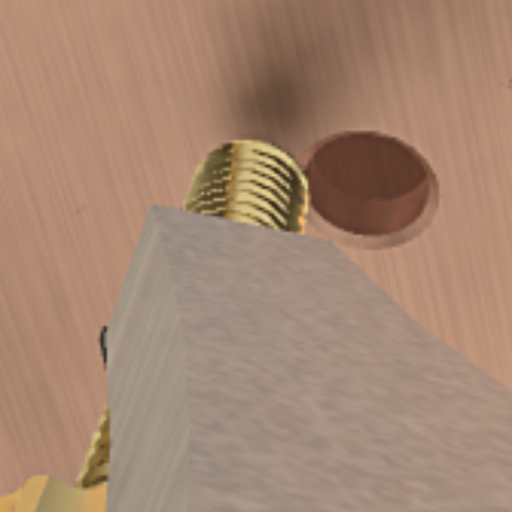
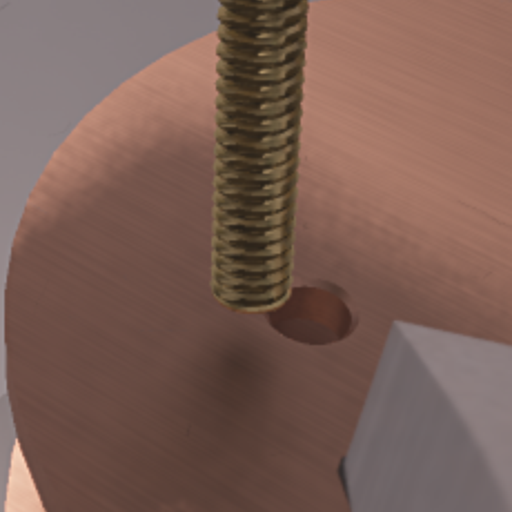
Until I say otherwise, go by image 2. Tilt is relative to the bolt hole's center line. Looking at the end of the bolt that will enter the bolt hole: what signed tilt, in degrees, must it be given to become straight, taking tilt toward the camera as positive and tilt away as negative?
-8°
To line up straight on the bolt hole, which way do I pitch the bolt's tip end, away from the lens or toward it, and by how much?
Away from the lens, 8°
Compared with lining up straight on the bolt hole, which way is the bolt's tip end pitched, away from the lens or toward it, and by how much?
Toward the lens, 8°
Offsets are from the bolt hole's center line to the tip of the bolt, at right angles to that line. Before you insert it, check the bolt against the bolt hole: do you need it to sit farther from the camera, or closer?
Farther
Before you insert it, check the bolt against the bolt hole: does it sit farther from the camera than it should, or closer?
Closer
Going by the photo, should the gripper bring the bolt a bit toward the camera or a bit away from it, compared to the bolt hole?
A bit away from the camera, 4.2 mm.
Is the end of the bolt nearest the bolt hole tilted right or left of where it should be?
right
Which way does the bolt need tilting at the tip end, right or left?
Left
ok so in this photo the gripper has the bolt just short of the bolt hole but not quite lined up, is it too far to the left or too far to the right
too far to the left
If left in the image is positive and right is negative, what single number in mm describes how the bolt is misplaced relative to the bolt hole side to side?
+6.1 mm
